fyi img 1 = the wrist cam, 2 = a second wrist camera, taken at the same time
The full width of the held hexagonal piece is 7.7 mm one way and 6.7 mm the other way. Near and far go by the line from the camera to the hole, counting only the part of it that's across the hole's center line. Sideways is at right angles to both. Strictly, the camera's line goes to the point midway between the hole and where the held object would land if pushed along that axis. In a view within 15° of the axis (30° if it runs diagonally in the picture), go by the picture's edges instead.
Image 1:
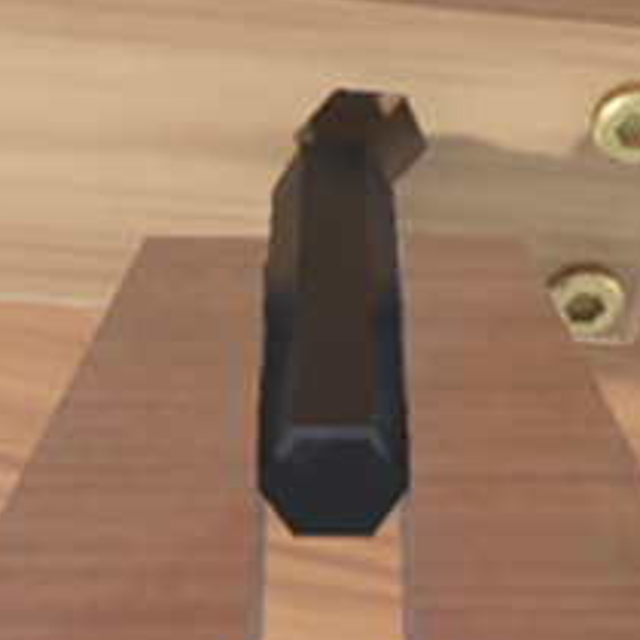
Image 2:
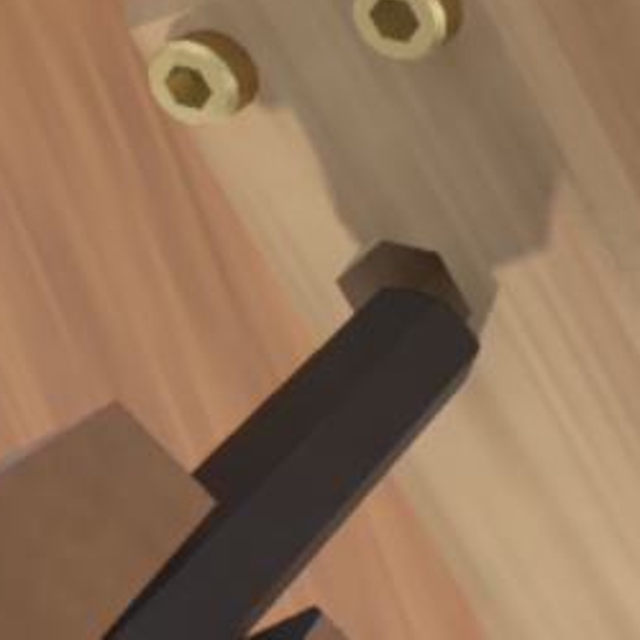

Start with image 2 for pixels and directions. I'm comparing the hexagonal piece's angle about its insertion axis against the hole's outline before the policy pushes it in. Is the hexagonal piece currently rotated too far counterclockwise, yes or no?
Yes.

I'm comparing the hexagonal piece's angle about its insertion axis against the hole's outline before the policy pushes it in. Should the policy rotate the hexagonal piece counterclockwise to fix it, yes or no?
No.

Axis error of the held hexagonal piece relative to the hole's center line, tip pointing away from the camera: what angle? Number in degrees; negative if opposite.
-10

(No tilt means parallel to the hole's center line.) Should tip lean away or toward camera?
away

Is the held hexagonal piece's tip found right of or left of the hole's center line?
right
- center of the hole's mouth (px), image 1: [361, 142]
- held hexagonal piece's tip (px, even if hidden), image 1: [333, 186]
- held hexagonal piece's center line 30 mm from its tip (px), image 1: [333, 458]
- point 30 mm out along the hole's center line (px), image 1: [405, 473]
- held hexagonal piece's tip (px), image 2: [430, 328]
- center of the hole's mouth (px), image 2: [403, 297]
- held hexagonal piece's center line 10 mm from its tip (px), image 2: [268, 500]
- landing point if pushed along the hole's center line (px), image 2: [449, 308]
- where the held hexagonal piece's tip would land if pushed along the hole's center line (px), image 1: [331, 172]

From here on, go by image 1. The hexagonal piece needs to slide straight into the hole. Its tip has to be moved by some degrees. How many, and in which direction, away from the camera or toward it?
9 degrees, toward the camera.

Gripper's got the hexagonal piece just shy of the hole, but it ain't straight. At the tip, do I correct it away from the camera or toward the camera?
Toward
